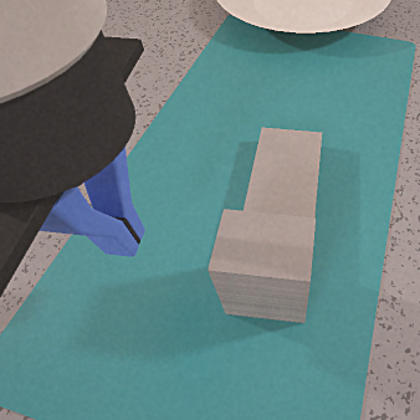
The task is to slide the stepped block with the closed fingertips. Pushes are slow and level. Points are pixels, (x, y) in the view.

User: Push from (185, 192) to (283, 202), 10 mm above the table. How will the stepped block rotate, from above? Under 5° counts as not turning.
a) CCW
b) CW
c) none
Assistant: b

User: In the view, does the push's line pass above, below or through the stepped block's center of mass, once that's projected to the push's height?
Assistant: Above it
